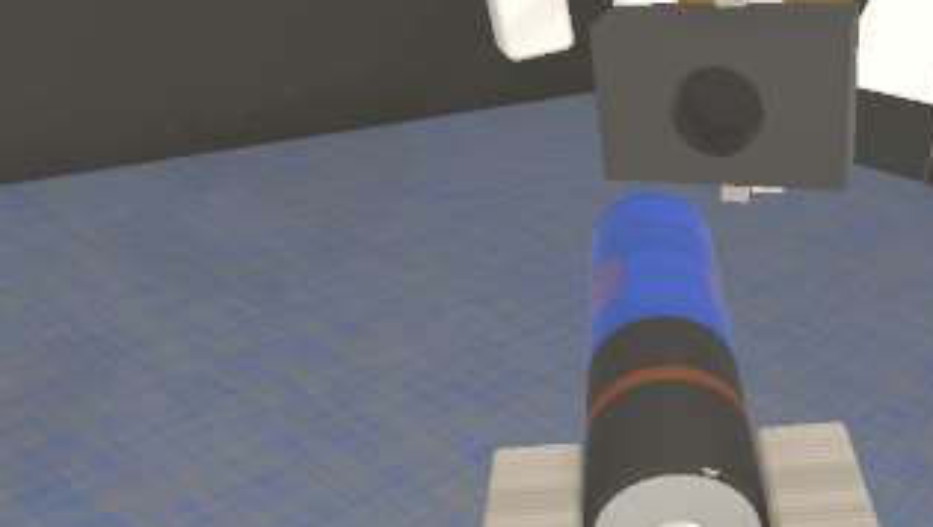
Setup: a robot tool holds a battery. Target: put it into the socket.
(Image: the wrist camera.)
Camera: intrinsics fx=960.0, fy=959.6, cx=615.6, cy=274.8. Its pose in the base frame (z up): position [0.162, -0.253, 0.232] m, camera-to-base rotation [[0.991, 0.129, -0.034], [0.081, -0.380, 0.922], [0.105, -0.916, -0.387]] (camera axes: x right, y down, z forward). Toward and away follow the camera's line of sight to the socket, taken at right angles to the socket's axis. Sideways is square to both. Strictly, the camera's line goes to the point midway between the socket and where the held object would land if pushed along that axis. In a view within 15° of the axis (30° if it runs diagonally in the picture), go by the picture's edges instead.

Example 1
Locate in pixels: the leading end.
[650, 245]

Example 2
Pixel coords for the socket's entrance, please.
[716, 112]

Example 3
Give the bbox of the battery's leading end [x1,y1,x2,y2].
[591, 190, 710, 296]

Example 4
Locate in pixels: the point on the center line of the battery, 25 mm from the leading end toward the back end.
[657, 322]

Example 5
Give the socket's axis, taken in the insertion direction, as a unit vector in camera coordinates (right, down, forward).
[0.30, -0.50, 0.81]

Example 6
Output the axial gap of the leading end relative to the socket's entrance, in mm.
69 mm

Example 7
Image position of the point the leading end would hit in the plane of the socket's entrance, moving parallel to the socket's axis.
[731, 103]

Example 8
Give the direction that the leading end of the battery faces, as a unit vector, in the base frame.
[-0.10, 0.99, 0.12]

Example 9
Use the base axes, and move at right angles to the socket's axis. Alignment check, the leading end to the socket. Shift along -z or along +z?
-z

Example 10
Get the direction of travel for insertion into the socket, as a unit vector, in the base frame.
[0.21, 0.96, 0.18]

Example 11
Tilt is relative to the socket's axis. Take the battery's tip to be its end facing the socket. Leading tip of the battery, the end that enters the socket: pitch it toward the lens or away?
Toward the lens

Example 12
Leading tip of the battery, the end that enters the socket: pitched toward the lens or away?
Away

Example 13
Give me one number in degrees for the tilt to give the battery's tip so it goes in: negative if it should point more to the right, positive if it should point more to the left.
-16°

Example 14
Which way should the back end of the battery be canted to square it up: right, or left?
It should be canted left.

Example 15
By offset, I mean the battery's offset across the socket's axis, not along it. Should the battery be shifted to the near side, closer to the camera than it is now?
No
